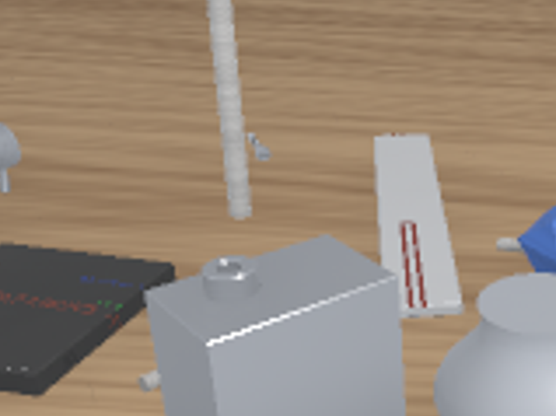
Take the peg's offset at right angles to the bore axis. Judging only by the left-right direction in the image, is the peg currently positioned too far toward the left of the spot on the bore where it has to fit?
No
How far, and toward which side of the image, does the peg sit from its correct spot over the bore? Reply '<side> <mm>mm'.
right 3.5mm
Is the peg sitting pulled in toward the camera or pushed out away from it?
Pushed out away from the camera, 18.6 mm.
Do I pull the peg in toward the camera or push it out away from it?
Pull it in toward the camera, 18.6 mm.
